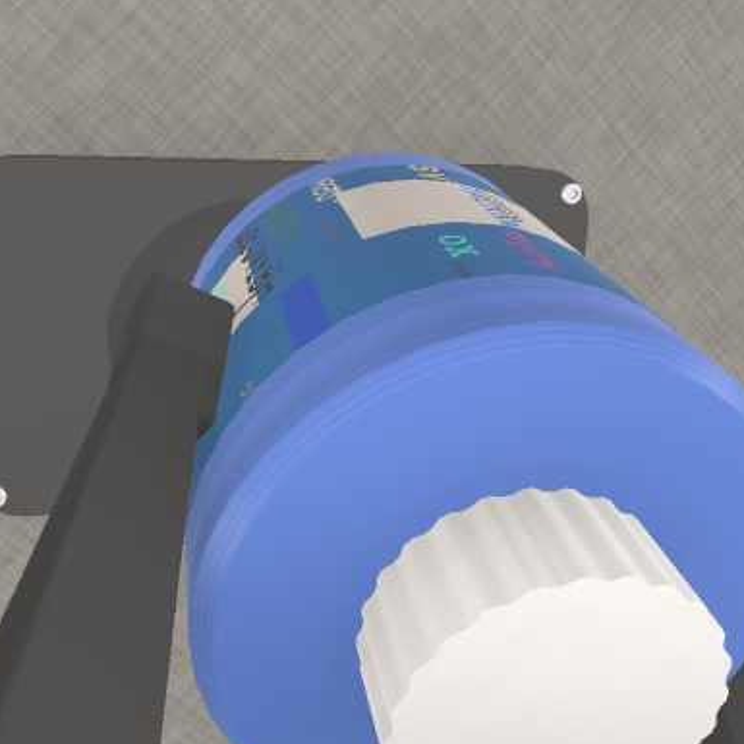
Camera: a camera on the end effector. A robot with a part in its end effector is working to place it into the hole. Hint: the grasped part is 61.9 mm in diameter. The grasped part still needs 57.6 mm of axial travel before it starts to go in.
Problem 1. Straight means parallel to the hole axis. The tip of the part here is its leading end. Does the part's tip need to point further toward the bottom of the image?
Yes
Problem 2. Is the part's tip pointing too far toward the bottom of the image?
No
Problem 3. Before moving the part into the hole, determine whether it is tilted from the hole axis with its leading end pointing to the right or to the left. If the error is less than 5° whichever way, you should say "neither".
neither
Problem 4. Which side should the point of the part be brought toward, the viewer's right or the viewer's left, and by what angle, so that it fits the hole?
The viewer's left, 3.7°
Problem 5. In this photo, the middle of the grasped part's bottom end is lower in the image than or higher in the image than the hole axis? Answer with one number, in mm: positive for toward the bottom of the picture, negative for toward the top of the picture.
-14.8
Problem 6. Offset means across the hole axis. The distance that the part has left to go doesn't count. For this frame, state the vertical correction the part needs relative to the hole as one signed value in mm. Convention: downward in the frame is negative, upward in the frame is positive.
-14.8 mm
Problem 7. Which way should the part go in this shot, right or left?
It should go left.
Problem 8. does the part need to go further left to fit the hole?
yes
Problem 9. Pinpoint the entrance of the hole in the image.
(255, 344)
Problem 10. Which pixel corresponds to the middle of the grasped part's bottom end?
(373, 339)
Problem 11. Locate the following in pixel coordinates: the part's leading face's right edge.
(541, 333)
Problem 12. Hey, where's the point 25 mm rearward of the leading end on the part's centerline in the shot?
(411, 416)
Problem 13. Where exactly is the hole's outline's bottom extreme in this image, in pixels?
(259, 478)
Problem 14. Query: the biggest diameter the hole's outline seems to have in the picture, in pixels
289
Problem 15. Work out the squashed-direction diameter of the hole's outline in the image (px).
275
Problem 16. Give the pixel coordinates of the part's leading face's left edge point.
(192, 345)
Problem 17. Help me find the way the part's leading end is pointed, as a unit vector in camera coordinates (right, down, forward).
[-0.18, -0.43, 0.88]
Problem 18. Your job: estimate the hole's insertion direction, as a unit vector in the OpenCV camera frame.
[-0.25, -0.24, 0.94]
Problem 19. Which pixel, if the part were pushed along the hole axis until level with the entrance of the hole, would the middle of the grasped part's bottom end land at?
(301, 277)
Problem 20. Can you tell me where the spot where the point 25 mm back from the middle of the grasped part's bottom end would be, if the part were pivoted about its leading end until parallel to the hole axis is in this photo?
(425, 383)
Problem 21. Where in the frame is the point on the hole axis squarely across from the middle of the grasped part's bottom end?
(309, 431)
